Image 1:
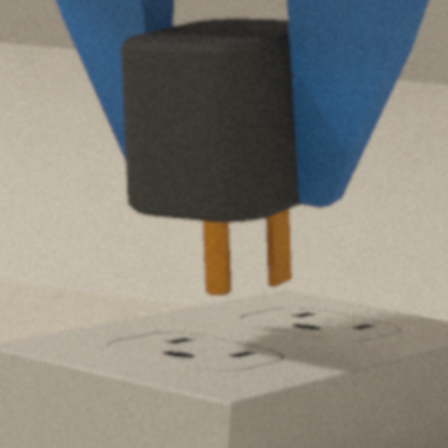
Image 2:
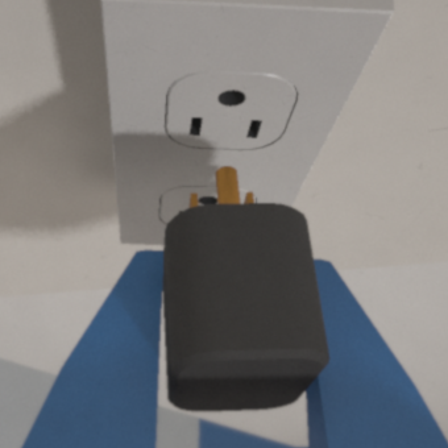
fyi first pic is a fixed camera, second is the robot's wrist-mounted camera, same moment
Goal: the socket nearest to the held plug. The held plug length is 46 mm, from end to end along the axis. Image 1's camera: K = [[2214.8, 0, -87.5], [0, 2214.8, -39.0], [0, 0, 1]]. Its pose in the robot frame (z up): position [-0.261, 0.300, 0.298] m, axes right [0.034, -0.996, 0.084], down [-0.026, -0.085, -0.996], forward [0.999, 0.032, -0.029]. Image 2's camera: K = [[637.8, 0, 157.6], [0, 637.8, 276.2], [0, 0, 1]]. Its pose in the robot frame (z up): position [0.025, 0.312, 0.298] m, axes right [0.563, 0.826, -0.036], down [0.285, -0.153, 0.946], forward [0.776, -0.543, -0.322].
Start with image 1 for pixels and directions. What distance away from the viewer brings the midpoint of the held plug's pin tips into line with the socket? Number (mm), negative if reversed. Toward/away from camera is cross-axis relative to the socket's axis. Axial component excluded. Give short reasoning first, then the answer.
Image 1: tip at (235, 286), socket at (196, 350)
Image 2: tip at (222, 186), socket at (228, 114)
Let g be the gap along the axis, d the offset away from image 1's camera, and s the offset to the right in image 1
s ≈ 5.8 mm
In image 1 it looks 12.1 mm out along the axis: 0.98 g + 0.19 d = 12.1
In image 2 it looks -1.2 mm across the axis (right is positive): 0.37 d - 0.93 s = -1.2
Solving: g = 10.1 mm, d = 11.3 mm
Answer: -11.3

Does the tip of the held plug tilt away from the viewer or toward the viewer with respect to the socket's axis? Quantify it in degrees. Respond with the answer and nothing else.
away, 4°

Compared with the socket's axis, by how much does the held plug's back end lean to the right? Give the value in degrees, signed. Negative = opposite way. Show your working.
Tip at (235, 286)
30 mm back along its center line: (228, 121)
If it were straight, that would be at (249, 120)
The difference has a component of 21.0 px to the left
At about 5.65 px/mm, that's 21.0 / 5.65 = 3.7 mm
Its back end leans asin(3.7 / 30) = 7° that way, so its tip points to the right
Answer: -7
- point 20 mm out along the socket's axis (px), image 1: (206, 237)
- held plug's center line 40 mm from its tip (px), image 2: (239, 356)
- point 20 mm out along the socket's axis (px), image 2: (228, 201)
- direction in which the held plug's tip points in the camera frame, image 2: [-0.04, -0.90, 0.44]
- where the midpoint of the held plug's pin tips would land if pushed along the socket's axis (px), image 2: (222, 146)
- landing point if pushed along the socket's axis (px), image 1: (230, 342)
